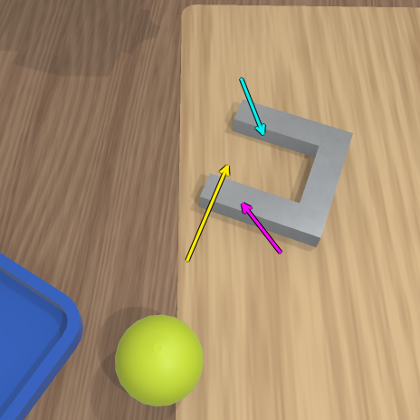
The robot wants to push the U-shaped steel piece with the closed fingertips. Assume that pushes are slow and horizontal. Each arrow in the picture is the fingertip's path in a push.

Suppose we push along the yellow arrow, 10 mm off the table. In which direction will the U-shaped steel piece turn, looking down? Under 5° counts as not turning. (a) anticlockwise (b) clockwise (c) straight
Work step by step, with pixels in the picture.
The push goes from (187, 259) to (227, 166).
In the picture, it goes mostly up.
The center of mass is at (287, 172).
The push's line passes left of the center of mass.
Pushing up, left of the center of mass, turns it clockwise.
Answer: b
